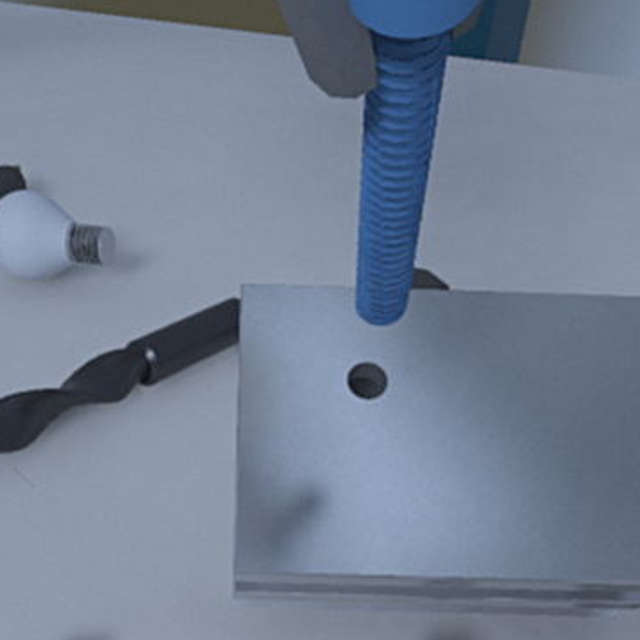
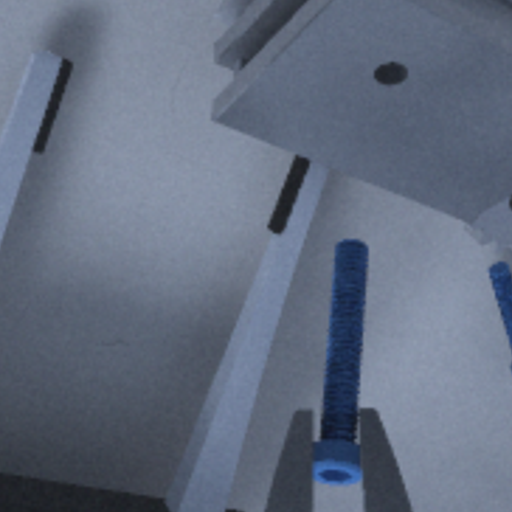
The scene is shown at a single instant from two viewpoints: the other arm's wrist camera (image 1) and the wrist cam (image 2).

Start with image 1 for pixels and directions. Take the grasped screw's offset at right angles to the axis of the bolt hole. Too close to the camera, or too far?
Too close.

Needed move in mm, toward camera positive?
-9.0 mm

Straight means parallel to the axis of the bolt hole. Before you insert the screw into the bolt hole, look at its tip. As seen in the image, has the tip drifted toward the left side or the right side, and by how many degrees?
The right side, 7.1 degrees

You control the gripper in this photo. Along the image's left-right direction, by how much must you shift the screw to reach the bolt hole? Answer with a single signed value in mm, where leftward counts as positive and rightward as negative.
-1.6 mm

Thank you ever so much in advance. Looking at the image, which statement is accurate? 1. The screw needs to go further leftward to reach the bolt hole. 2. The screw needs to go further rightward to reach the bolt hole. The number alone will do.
2

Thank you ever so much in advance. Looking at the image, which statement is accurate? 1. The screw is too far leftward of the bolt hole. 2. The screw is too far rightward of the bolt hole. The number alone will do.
1
